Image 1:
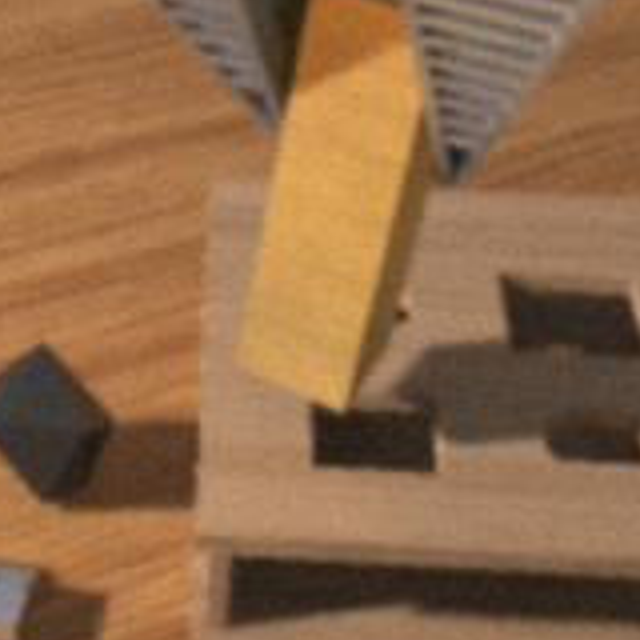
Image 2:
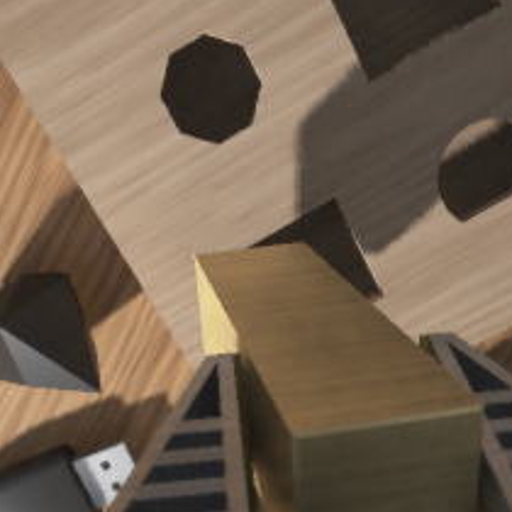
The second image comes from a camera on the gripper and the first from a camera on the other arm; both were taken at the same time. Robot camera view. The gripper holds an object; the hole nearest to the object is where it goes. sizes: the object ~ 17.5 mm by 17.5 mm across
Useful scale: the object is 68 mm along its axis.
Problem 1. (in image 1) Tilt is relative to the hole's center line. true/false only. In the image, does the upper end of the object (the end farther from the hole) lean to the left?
false

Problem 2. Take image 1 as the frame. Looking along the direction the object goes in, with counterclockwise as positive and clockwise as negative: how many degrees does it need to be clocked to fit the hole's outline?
25°

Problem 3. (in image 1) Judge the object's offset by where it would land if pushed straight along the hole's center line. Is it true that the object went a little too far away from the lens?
Yes

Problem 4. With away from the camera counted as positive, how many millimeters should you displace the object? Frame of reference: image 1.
-2.5 mm

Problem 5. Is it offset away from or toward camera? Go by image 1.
Away

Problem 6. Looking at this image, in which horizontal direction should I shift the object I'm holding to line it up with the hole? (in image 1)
To the right.

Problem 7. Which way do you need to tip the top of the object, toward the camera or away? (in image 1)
away

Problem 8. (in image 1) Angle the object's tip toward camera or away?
toward
